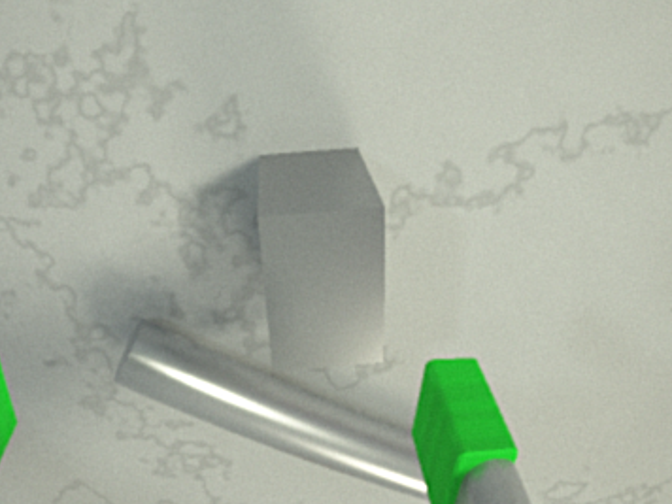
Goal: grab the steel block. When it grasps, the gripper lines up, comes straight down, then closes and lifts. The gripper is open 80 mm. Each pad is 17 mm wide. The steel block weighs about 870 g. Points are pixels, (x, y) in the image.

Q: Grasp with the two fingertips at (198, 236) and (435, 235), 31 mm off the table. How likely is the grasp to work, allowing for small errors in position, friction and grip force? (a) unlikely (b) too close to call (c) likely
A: c
